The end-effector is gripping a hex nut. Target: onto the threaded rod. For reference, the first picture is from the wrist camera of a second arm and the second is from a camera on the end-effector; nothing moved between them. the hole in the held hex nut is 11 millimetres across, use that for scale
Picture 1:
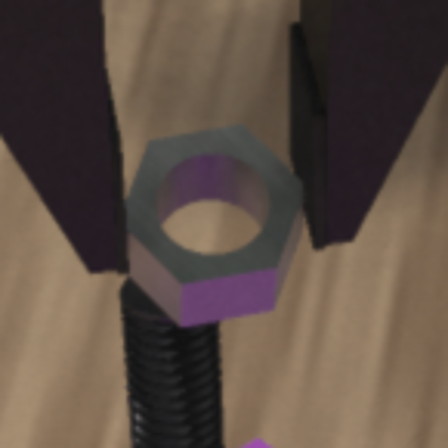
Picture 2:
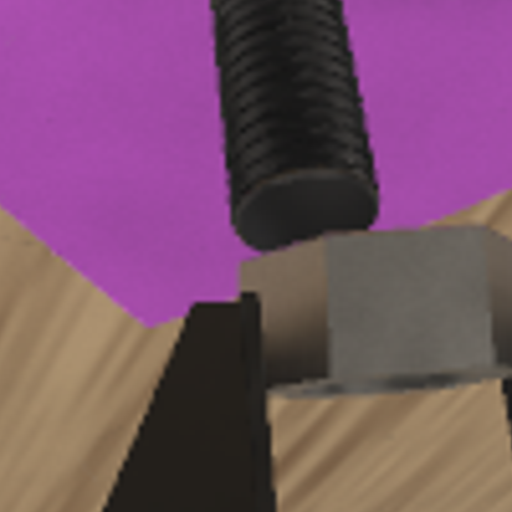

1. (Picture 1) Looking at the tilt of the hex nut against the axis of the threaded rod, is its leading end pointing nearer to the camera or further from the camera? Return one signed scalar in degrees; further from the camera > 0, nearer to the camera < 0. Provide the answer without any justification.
24
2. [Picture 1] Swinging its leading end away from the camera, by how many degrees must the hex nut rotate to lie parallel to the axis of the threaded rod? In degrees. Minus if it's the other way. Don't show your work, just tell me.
-24
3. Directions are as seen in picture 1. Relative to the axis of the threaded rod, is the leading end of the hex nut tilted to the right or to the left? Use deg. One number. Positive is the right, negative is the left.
-2
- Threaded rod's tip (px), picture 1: (168, 287)
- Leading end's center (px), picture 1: (210, 249)
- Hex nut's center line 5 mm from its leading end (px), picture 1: (211, 222)
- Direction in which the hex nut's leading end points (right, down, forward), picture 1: [0.01, 0.34, 0.94]
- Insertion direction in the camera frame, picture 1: [0.06, 0.69, 0.72]
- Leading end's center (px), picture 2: (383, 253)
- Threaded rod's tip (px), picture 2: (307, 219)
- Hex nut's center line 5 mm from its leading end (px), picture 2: (388, 330)
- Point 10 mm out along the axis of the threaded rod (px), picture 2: (325, 350)
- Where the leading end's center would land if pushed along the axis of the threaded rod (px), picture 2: (375, 210)
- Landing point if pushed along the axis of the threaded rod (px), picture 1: (212, 278)
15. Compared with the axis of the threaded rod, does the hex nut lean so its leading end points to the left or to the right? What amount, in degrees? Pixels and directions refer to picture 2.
6° right
